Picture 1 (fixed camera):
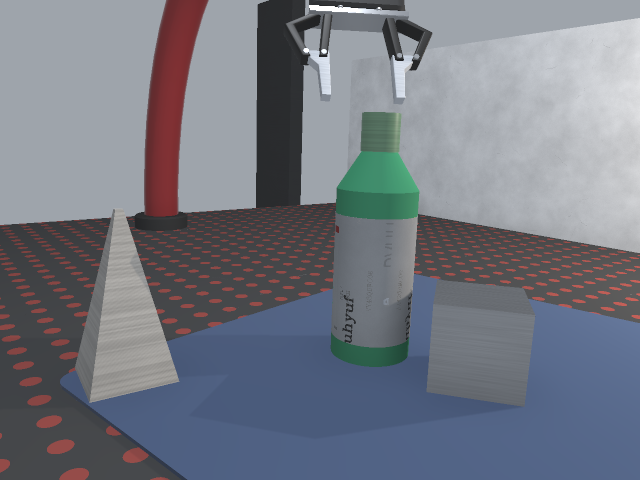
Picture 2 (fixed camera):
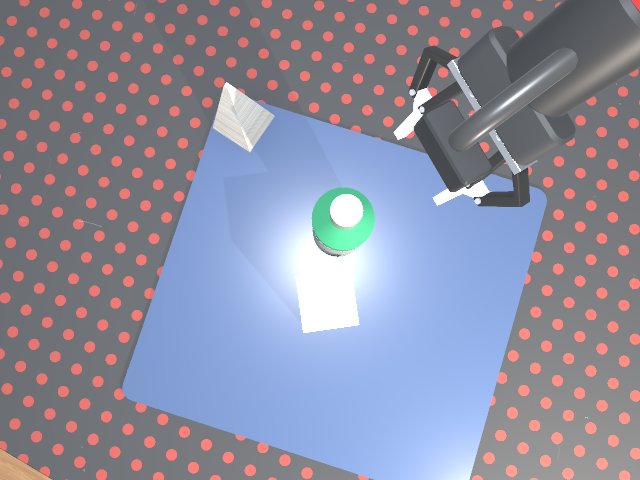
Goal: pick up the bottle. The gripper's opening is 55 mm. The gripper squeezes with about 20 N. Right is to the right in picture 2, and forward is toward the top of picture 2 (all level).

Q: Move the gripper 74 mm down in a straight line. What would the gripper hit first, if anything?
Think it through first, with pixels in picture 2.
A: Path of the gripper's tip: (419, 166) to (403, 184)
Height above the table: 194 mm to 120 mm
Nothing is in the way.
Answer: Nothing
